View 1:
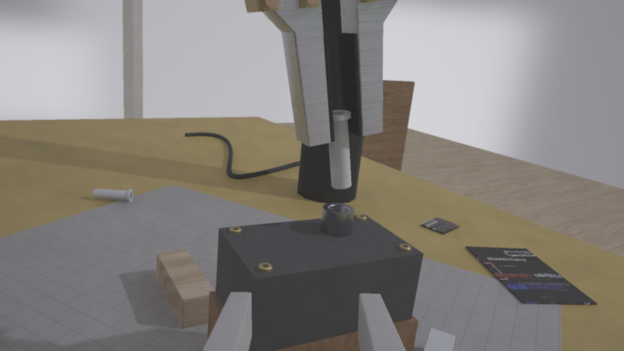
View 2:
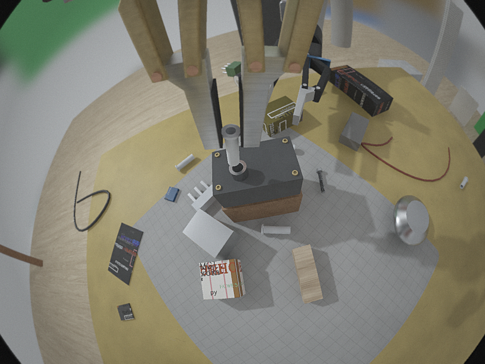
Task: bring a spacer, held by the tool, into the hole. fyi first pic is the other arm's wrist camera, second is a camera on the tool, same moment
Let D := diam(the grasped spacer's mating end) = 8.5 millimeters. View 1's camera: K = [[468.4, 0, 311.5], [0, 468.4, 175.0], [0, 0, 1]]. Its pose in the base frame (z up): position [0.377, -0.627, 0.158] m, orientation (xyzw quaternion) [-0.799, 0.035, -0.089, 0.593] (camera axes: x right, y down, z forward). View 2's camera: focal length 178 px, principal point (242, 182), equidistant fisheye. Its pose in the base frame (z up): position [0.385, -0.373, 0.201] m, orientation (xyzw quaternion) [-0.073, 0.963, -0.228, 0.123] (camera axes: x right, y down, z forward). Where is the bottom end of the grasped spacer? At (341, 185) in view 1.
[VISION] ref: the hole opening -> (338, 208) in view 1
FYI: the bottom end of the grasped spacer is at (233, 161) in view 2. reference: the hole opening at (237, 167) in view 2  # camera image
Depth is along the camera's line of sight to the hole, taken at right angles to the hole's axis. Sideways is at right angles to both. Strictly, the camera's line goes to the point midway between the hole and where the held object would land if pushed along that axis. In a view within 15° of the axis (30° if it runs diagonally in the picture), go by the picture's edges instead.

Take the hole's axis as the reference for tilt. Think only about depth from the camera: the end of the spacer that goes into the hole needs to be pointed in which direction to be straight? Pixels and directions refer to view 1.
Toward the camera
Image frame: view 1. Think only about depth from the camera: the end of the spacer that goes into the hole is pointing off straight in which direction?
Away from the camera
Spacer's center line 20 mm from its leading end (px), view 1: (338, 141)
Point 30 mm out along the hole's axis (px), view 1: (347, 141)
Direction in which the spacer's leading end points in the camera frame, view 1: [0.08, 0.94, 0.34]
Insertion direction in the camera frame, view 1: [-0.10, 0.95, 0.28]
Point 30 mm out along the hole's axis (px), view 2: (227, 142)
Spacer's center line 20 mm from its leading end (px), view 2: (232, 143)
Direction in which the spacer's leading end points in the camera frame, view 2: [0.01, 0.46, 0.89]
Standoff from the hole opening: 10.1 mm
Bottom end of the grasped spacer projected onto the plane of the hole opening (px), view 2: (236, 168)
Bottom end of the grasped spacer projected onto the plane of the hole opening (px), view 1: (338, 207)
